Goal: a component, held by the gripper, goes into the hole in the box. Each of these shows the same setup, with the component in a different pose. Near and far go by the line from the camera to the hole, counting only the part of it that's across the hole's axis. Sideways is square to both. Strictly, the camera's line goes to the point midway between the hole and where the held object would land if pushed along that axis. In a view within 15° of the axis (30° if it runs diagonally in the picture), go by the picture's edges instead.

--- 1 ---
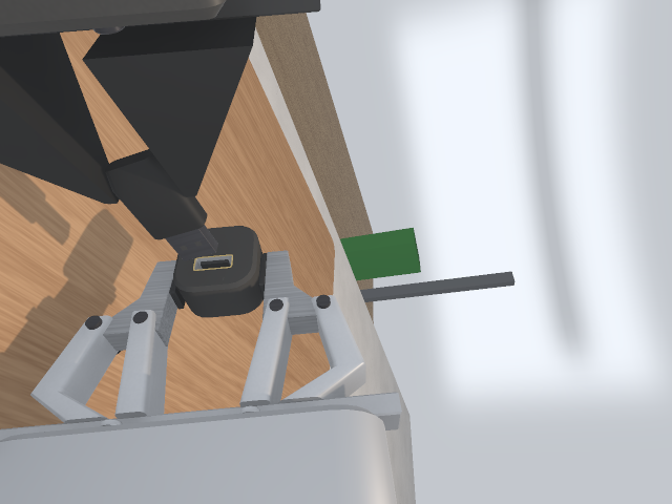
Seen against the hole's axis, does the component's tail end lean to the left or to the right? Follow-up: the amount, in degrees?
left, 10°
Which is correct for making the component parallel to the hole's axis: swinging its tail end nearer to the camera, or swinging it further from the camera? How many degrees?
nearer, 11°
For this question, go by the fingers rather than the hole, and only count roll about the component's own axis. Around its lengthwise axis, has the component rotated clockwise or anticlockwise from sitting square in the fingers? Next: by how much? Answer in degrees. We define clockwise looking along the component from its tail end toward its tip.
clockwise, 1°
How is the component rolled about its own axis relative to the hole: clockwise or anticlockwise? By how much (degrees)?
0°
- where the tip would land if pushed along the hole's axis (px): (206, 262)
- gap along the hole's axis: 5.5 mm

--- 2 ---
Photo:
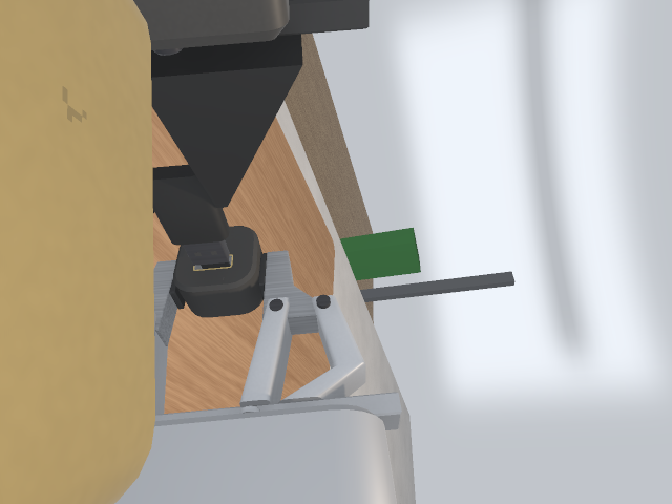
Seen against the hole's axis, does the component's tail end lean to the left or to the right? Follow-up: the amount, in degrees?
0°
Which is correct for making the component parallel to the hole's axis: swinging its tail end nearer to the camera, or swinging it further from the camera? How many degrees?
0°
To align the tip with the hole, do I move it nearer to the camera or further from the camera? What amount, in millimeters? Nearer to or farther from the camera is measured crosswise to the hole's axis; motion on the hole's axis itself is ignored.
0.0 mm
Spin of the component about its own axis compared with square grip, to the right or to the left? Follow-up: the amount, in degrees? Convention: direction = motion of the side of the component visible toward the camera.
0°
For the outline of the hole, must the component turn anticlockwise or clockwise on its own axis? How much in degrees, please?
0°
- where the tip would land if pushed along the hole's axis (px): (213, 262)
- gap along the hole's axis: 1.8 mm

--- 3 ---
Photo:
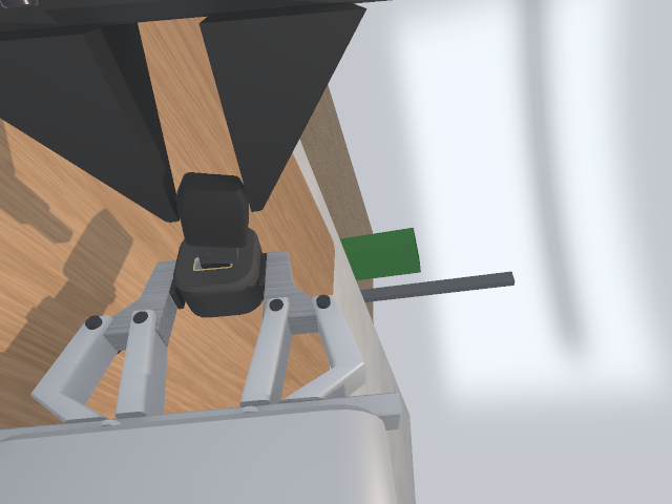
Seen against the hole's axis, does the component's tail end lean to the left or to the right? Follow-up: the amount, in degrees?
right, 8°
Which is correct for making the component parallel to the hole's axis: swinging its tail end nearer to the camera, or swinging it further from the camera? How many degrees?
further, 14°
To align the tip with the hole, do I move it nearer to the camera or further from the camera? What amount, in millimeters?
further, 4.8 mm
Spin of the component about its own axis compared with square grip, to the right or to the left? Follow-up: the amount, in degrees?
left, 5°
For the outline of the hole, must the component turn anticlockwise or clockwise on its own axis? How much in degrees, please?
0°
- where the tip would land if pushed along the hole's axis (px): (224, 269)
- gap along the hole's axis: 6.3 mm
